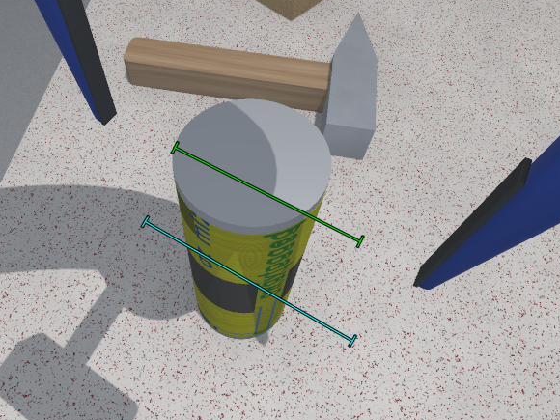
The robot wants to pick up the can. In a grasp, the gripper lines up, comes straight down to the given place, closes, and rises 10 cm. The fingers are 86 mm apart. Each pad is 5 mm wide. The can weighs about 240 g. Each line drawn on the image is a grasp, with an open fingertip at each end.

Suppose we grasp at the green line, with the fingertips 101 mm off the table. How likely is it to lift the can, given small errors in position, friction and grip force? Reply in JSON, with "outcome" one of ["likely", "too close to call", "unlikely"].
{"outcome": "likely"}
